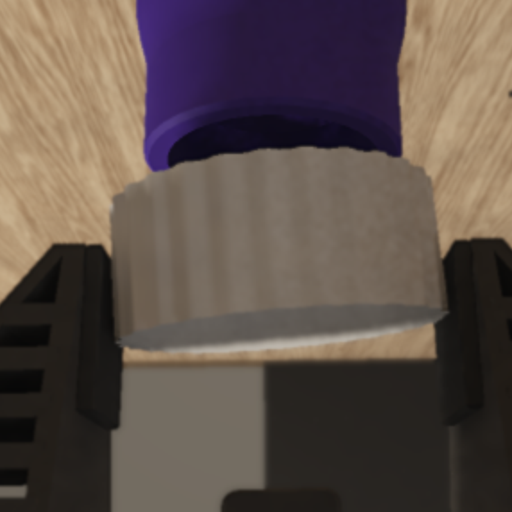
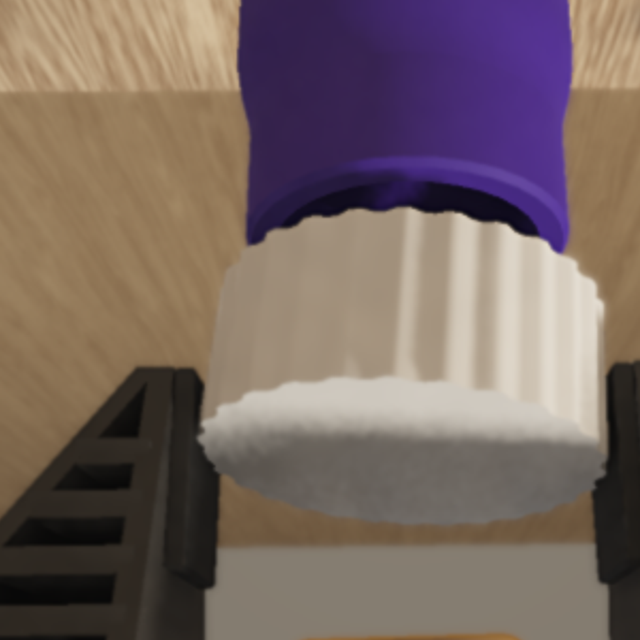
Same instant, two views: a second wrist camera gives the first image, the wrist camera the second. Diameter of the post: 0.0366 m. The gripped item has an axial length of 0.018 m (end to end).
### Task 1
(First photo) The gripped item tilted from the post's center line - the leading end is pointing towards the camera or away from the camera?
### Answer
towards
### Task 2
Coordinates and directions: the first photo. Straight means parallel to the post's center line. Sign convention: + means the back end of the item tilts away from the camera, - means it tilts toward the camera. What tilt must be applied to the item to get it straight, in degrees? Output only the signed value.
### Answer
-6
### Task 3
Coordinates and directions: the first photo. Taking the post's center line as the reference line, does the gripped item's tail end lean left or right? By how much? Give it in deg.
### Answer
4° right
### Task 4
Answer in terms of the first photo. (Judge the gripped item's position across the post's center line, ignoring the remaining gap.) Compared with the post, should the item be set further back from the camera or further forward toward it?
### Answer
Further back
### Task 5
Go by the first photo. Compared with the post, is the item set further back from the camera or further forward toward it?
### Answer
Further forward
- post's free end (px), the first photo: (273, 163)
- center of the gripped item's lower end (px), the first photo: (271, 202)
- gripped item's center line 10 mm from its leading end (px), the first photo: (277, 274)
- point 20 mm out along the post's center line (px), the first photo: (275, 300)
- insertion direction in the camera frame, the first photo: [-0.01, -0.96, 0.29]
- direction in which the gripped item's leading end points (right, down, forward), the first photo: [-0.09, -0.98, 0.20]
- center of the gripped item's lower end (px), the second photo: (411, 318)
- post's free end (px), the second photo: (407, 250)
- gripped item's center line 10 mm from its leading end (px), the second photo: (405, 398)
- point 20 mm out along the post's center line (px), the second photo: (409, 418)
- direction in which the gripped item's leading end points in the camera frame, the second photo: [0.06, -0.91, 0.42]
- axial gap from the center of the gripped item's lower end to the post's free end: 7.1 mm
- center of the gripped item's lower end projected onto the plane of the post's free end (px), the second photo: (410, 262)
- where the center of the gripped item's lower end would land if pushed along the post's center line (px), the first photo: (270, 154)
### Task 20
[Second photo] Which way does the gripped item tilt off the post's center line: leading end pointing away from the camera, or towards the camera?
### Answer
away
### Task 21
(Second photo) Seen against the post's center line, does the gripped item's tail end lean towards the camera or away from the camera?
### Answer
towards
